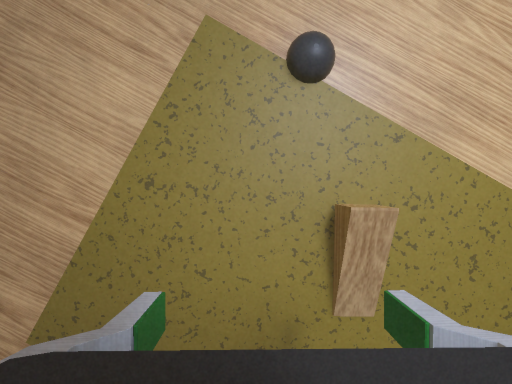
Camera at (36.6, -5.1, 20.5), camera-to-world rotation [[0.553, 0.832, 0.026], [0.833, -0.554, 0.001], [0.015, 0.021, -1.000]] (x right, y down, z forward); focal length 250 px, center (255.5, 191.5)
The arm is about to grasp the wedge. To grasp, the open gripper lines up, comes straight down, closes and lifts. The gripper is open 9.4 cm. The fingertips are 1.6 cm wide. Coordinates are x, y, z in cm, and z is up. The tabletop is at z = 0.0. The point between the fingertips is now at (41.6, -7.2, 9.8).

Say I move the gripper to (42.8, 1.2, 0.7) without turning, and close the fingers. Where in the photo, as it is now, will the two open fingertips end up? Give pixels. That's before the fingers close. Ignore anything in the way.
(301, 207) and (419, 207)

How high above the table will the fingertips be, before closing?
0.7 cm

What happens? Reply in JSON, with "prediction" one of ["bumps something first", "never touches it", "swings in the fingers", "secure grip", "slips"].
{"prediction": "secure grip"}
